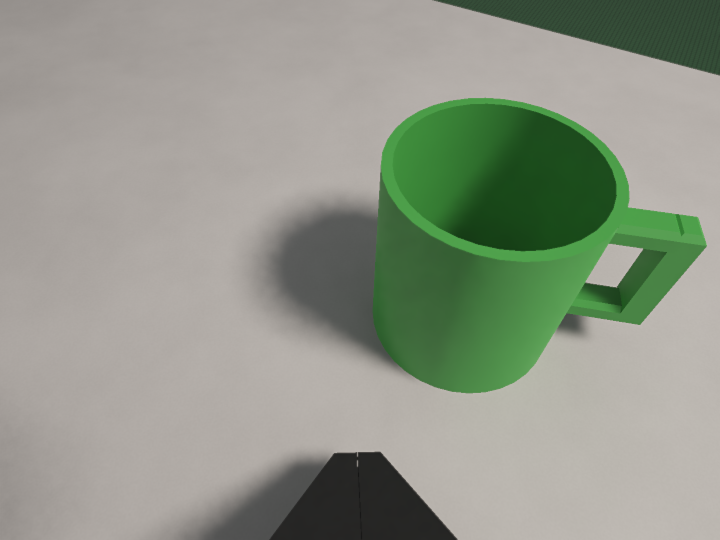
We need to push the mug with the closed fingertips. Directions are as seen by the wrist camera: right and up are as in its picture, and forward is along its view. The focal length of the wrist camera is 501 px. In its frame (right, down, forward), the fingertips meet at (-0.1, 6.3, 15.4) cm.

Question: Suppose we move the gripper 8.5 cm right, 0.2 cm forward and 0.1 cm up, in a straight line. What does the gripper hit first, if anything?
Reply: Nothing

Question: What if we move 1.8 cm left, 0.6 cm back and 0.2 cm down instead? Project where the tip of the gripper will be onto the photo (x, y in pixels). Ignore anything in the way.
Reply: (298, 489)

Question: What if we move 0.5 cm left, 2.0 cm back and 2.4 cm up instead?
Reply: (337, 417)

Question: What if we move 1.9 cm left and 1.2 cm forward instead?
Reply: (298, 460)
